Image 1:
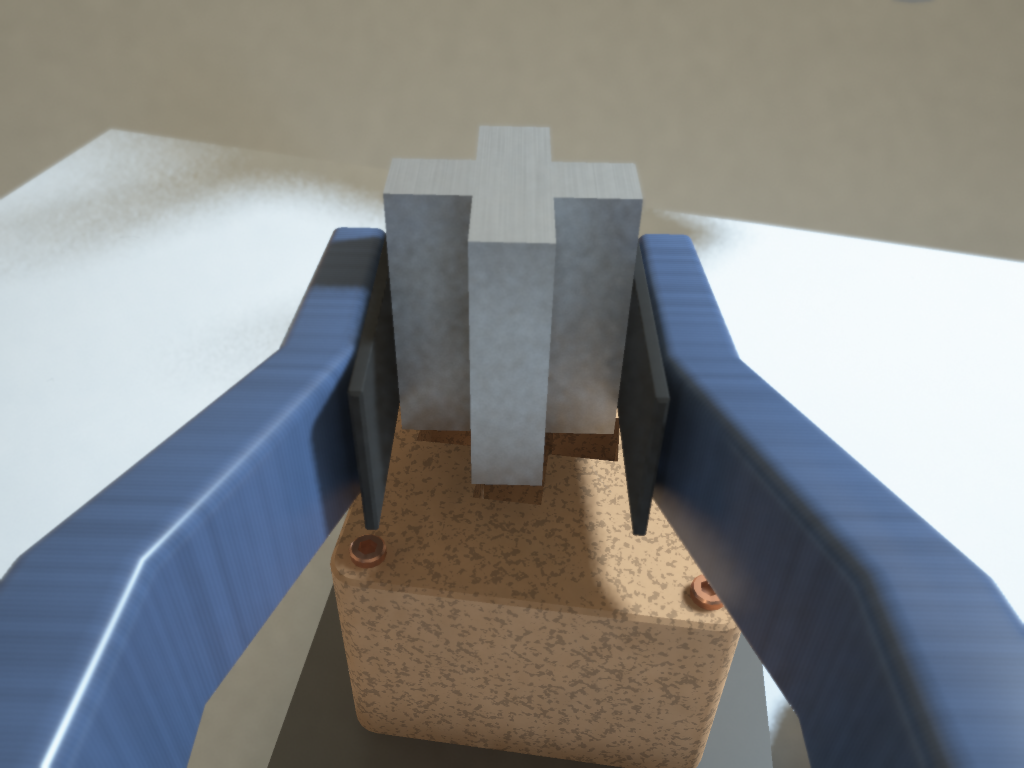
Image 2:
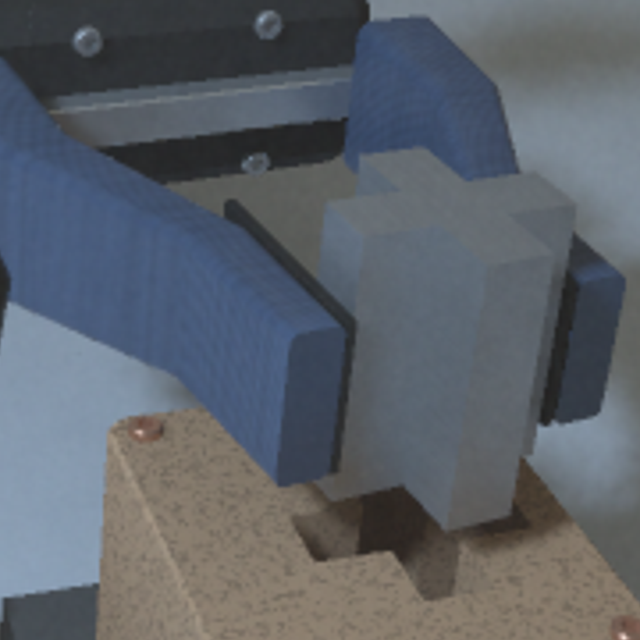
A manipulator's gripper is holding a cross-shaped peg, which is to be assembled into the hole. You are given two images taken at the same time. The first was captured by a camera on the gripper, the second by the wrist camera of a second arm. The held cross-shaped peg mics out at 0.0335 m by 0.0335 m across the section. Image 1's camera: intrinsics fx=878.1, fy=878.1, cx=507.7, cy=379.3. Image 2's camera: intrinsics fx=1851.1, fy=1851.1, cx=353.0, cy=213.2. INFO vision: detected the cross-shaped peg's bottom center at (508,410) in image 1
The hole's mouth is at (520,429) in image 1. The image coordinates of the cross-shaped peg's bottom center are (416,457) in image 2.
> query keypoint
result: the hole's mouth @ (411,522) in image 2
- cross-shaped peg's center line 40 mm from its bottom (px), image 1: (513,185)
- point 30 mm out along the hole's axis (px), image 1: (525,282)
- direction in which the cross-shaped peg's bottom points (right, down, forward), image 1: [-0.02, 0.77, 0.63]
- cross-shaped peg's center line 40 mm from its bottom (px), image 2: (452,209)
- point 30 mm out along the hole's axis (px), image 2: (438,342)
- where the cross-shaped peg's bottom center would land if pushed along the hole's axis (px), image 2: (409,503)
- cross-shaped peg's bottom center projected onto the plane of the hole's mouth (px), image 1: (507,445)
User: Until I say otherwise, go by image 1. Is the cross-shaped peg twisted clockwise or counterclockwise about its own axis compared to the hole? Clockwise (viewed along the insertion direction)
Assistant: counterclockwise
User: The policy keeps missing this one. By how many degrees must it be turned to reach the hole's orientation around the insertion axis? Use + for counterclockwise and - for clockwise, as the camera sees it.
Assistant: -7°
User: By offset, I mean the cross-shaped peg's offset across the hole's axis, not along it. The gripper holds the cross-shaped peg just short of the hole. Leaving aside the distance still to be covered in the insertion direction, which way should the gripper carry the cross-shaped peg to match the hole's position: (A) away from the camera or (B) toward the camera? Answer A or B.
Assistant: A
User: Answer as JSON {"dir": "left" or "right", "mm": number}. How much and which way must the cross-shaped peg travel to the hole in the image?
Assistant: {"dir": "right", "mm": 2}
